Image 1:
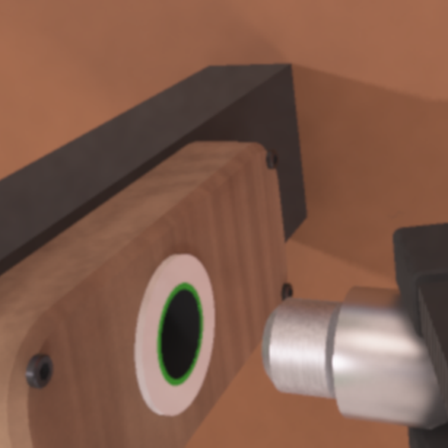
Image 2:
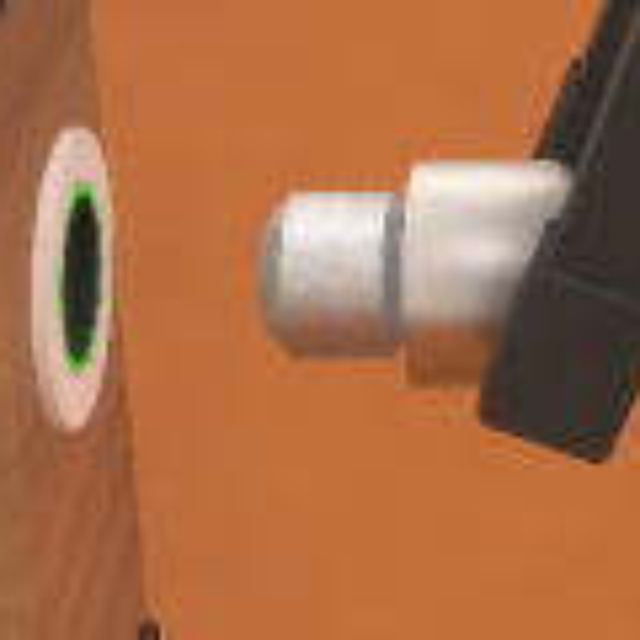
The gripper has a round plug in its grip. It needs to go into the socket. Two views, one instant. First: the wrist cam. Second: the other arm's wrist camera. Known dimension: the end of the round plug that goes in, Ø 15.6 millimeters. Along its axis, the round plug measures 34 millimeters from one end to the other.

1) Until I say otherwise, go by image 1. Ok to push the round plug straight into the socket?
Yes. It's lined up and straight, so guide it straight in.
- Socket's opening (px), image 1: (181, 333)
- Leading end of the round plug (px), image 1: (273, 342)
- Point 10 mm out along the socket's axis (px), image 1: (232, 338)
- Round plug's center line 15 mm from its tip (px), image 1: (358, 351)
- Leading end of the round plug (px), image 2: (269, 276)
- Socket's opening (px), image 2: (81, 277)
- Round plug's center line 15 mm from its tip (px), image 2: (427, 274)
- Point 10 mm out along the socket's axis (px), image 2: (186, 276)
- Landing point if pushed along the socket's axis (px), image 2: (81, 277)
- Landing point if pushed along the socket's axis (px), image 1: (181, 333)
